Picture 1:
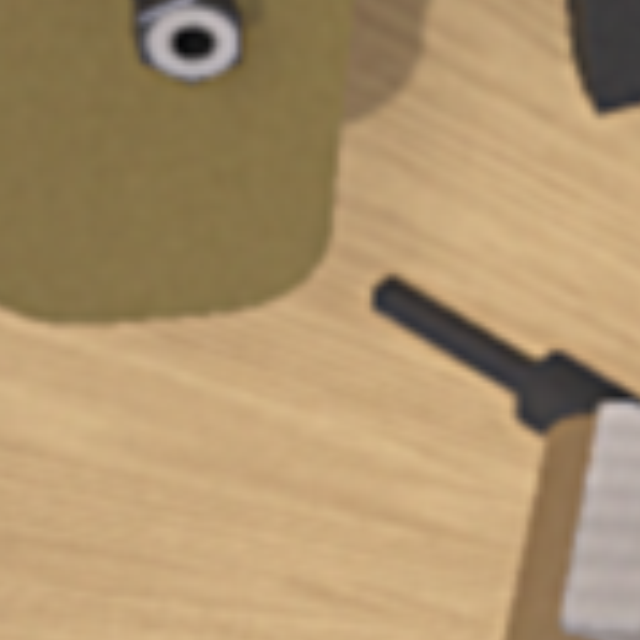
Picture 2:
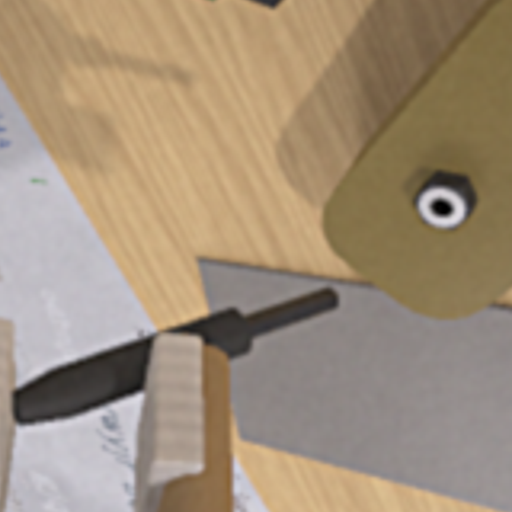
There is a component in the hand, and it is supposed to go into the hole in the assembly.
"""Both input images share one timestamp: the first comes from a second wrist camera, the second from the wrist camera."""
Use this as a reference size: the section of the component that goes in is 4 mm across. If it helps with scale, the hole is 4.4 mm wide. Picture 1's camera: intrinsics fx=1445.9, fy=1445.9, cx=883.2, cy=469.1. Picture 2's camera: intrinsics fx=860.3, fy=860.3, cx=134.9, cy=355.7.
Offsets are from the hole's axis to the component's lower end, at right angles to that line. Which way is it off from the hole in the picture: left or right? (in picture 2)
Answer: Left
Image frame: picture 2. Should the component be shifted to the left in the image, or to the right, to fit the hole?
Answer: It should be shifted to the right.
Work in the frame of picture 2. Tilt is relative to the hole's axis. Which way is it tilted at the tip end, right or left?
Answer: right
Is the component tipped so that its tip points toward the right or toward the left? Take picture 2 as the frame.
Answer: Its tip points toward the right.
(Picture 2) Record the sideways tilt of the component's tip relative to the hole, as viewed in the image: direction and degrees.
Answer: Right, 32°
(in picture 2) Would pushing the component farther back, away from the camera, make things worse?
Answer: No
